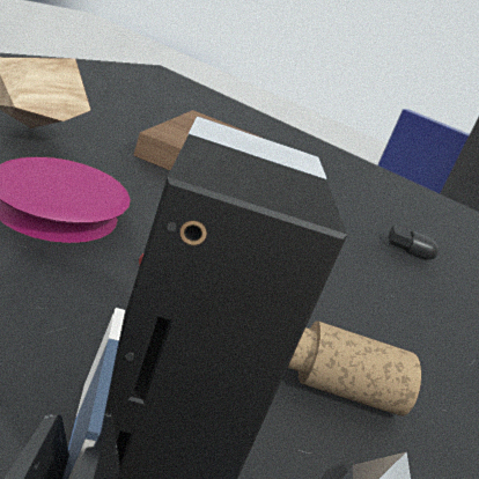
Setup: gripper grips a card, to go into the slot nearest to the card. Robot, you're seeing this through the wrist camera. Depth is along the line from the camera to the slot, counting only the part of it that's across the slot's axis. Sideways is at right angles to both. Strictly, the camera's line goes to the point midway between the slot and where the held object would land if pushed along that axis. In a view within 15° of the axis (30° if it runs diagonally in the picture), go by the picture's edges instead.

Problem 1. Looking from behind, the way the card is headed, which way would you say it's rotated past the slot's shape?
Clockwise.
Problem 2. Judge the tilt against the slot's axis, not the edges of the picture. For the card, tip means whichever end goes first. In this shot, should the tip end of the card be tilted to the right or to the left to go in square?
It should be tilted to the right.
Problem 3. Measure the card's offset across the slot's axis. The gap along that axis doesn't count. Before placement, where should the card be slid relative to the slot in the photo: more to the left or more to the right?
It should be slid more to the right.
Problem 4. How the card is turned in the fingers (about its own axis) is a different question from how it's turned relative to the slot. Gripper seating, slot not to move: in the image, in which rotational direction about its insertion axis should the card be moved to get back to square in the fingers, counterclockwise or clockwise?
Counterclockwise
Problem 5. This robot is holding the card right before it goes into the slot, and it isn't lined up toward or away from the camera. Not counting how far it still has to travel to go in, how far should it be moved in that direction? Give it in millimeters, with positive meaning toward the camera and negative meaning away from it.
-1 mm
